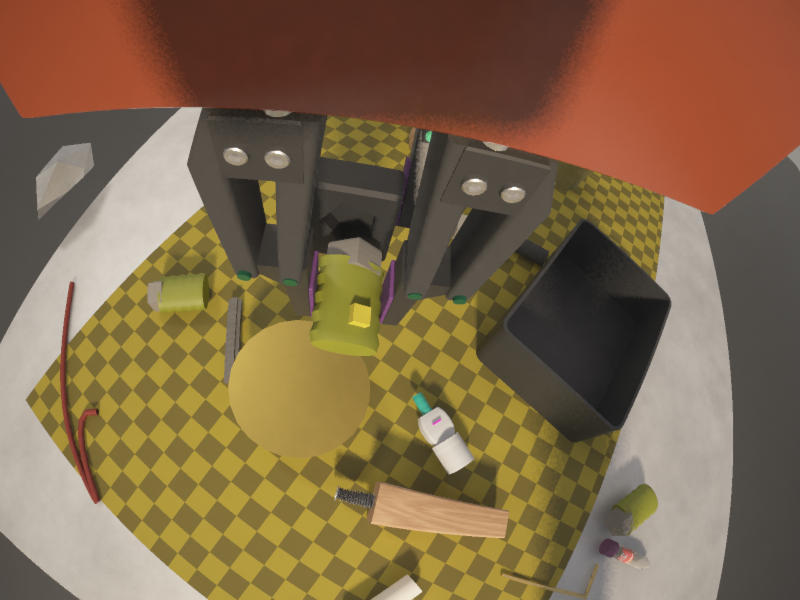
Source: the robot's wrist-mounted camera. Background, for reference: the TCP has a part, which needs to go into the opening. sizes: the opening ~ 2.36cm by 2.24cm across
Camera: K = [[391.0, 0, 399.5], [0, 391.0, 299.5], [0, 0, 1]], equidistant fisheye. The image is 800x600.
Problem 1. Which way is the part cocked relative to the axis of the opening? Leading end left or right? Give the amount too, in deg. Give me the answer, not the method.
Left, 3°

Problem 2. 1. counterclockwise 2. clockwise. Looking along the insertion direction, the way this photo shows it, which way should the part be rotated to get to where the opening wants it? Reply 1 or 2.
1

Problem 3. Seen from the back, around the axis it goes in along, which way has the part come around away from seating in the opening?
Clockwise

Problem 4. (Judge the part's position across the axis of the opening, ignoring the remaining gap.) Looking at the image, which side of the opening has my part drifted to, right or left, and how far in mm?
Right, 3.6 mm

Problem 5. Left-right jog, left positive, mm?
3.6 mm

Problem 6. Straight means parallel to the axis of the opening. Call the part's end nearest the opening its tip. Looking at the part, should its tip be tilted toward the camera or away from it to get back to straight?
away

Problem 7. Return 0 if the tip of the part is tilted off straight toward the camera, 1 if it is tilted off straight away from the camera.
0

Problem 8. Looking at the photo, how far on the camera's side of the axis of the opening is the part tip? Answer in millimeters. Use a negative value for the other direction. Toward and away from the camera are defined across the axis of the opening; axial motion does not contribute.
-6.5

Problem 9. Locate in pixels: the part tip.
(354, 250)

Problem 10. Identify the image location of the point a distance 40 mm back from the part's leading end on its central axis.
(344, 341)

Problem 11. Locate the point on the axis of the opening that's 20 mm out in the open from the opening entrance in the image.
(342, 264)

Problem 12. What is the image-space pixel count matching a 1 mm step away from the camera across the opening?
1.5

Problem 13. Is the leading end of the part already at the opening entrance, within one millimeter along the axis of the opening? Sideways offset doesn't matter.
No

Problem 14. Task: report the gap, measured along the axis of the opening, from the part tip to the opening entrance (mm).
7.9 mm

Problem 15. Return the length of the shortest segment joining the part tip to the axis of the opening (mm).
7.4 mm
